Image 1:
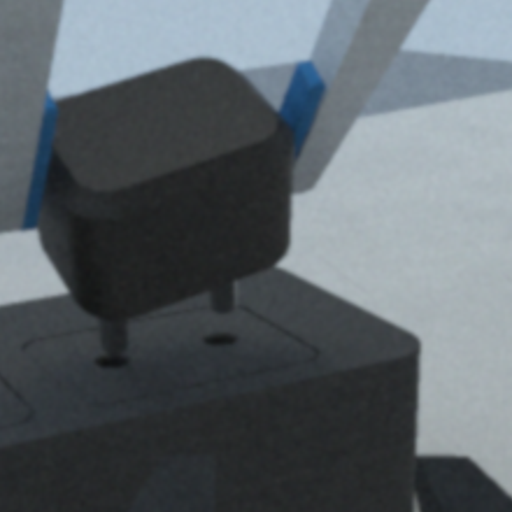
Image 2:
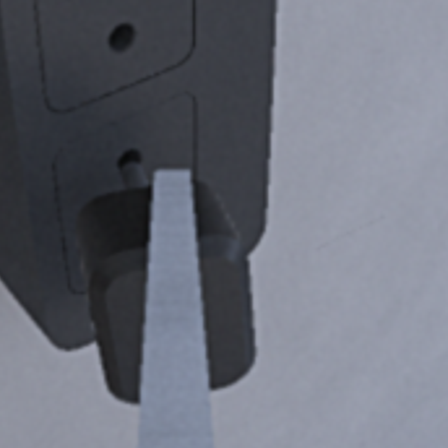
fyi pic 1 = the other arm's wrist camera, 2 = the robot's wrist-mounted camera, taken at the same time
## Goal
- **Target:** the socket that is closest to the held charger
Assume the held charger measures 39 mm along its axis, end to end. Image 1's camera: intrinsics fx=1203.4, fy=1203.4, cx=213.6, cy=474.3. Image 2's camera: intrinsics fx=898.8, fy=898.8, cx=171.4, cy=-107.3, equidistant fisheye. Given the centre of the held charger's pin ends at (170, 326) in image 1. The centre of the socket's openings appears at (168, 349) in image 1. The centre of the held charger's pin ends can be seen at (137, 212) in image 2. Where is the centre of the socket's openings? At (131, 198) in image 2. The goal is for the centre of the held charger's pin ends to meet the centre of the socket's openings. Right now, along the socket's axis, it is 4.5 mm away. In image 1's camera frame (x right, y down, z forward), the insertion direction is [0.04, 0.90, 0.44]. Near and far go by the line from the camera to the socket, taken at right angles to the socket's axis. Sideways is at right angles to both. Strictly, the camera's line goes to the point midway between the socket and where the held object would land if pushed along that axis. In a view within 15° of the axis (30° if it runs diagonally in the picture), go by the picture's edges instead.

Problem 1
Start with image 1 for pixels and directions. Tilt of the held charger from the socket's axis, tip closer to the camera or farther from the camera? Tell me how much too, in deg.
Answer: 26° farther
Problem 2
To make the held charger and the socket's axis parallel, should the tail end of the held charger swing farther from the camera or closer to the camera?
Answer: farther
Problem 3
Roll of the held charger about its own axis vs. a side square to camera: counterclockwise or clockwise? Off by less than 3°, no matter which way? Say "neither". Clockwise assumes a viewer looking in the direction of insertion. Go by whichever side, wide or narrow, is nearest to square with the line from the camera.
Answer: counterclockwise
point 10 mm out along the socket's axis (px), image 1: (164, 289)
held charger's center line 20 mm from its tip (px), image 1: (163, 229)
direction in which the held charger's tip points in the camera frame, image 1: [0.02, 0.61, 0.80]
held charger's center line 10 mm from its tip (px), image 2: (146, 240)
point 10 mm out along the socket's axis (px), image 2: (161, 225)
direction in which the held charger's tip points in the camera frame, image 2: [-0.20, -0.19, 0.96]
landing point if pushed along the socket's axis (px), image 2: (124, 200)
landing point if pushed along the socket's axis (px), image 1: (171, 353)
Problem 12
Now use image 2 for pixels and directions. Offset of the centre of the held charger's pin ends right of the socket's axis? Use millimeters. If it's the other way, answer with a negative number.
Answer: -1.4
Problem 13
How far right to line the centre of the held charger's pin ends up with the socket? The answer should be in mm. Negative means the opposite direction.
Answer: 1.4
